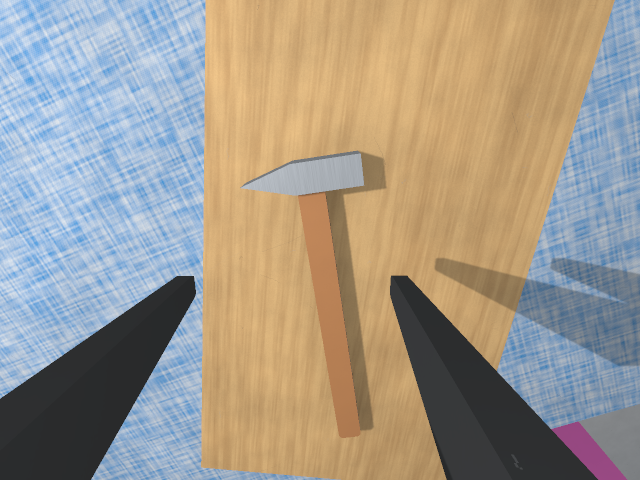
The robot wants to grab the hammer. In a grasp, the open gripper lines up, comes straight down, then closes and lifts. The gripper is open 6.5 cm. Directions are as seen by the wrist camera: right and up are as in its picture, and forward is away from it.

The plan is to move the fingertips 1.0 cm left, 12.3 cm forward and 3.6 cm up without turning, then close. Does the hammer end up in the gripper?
Yes

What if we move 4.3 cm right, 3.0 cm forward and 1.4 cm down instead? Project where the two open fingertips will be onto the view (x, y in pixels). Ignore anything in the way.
(323, 310) and (480, 310)

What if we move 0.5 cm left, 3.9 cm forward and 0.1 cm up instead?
(214, 271) and (362, 271)

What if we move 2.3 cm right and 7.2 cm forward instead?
(284, 268) and (407, 267)

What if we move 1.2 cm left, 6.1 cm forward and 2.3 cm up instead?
(212, 223) and (341, 222)

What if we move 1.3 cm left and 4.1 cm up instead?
(155, 160) and (350, 159)

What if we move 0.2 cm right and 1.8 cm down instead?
(200, 338) and (395, 338)

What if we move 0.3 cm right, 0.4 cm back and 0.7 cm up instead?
(199, 264) and (401, 264)

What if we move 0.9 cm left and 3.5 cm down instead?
(167, 390) and (362, 390)
